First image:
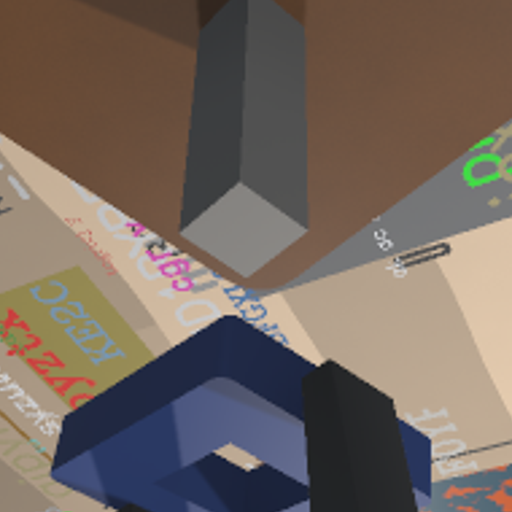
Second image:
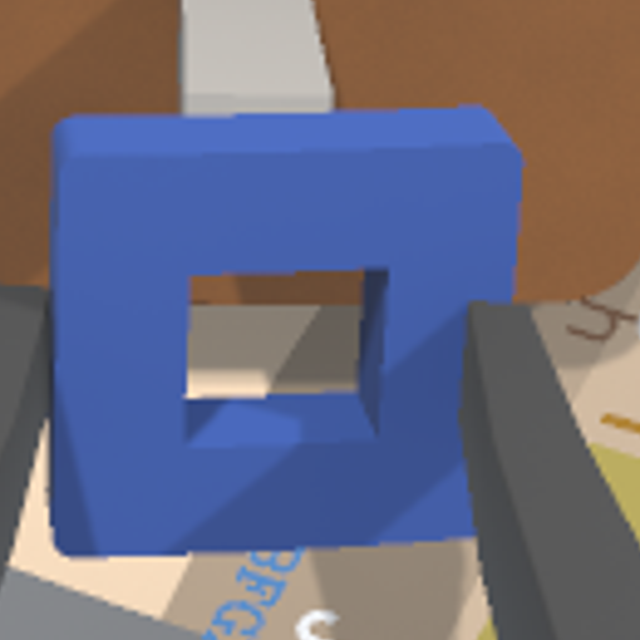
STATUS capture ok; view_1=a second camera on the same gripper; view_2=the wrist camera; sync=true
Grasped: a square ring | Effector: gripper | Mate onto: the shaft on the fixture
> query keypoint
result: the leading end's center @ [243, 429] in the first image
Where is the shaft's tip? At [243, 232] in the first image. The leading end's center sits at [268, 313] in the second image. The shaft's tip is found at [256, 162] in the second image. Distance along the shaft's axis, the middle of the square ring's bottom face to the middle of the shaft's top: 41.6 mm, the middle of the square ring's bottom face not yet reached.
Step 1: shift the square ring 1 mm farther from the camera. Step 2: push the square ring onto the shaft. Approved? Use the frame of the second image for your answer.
Not yet. Swing the square ring's tail end 6° left, pivoting on its leading end. Then make that move, and guide it straight on.
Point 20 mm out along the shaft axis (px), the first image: [239, 318]
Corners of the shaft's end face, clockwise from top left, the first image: [178, 233], [239, 181], [308, 230], [246, 278]
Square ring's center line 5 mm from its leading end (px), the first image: [239, 458]
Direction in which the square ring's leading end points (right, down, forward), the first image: [0.11, -0.81, 0.58]
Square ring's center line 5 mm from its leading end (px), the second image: [277, 336]
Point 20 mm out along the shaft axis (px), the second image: [264, 233]
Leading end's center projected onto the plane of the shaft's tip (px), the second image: [250, 153]
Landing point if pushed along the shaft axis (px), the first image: [250, 233]
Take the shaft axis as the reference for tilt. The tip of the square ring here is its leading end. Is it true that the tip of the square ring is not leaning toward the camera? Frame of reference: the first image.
No
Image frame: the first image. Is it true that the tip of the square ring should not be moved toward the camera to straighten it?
Yes
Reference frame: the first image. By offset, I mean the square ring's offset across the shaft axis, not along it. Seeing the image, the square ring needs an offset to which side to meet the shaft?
The left
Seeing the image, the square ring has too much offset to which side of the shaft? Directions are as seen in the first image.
The right
